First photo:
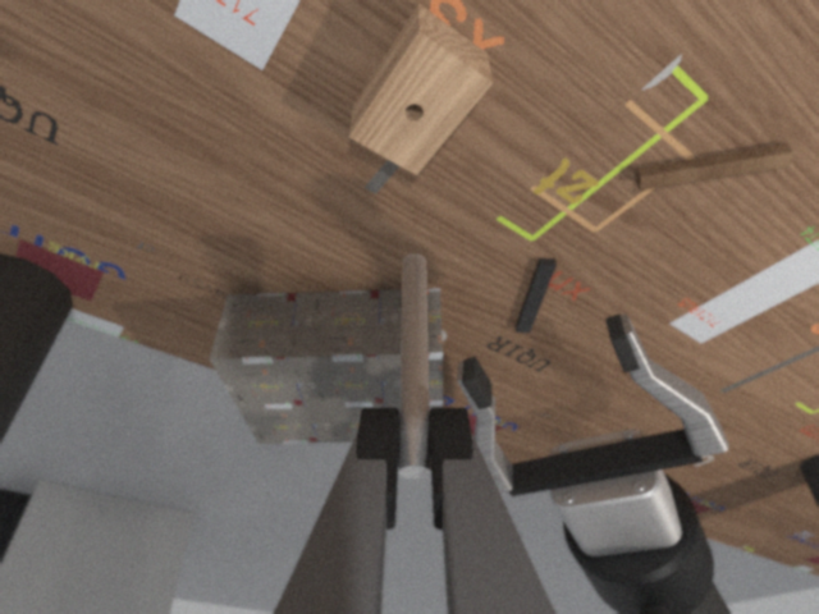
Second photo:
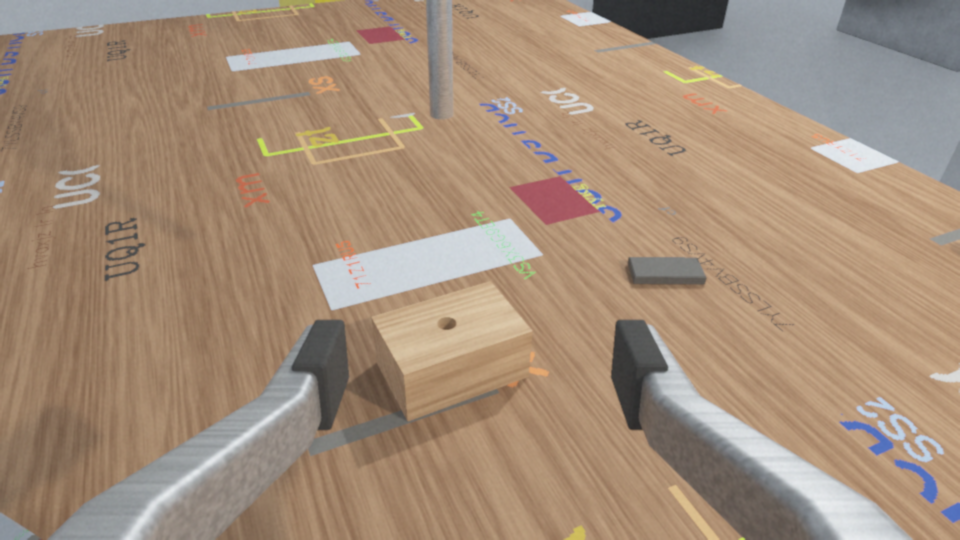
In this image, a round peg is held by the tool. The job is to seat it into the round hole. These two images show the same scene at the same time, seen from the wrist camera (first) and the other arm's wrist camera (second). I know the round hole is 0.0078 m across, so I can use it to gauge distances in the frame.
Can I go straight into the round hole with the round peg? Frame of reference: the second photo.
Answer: Yes. It's lined up and straight, so guide it straight in.
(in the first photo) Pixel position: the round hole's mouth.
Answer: (414, 112)
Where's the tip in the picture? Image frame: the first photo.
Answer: (414, 262)
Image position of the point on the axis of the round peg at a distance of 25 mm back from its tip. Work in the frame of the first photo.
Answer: (414, 325)
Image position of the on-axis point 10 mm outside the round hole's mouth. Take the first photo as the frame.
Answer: (414, 125)
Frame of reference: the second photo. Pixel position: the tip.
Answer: (441, 114)
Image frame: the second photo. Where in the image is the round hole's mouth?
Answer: (446, 323)
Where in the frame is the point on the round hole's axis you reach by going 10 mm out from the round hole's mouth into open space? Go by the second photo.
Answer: (446, 303)
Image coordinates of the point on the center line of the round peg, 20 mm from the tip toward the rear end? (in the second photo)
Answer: (440, 50)
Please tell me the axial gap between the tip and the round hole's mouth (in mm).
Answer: 87
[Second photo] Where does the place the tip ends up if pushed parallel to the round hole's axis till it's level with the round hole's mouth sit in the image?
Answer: (446, 323)
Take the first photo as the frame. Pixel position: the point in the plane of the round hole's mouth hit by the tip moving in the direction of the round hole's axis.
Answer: (414, 112)
